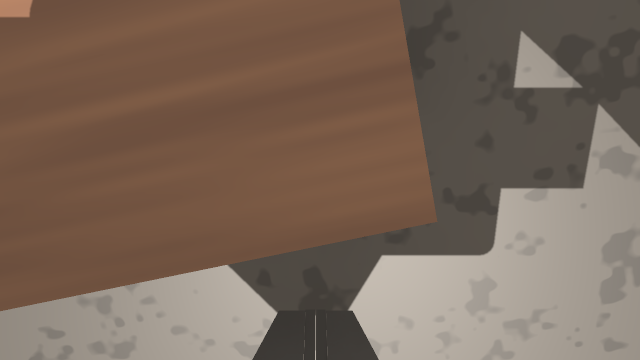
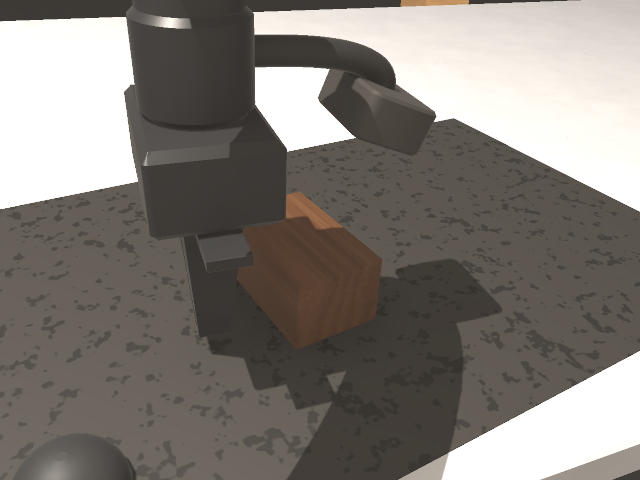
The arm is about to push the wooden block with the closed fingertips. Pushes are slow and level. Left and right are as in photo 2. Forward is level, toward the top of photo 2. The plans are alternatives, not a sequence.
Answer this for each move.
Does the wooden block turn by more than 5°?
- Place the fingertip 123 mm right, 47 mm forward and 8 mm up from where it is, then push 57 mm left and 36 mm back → Yes
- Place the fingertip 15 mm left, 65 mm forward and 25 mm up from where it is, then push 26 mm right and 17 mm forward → Yes
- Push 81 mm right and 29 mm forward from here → Yes
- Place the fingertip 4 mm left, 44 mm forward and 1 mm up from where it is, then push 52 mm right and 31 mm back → Yes
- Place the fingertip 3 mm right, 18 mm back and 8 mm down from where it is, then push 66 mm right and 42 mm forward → Yes
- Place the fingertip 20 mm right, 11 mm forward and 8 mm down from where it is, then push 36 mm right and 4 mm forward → Yes
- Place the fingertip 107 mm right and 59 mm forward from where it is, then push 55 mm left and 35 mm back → Yes
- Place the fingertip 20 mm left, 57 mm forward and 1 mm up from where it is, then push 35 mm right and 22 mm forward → Yes
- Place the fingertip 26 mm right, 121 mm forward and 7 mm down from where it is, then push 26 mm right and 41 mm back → Yes
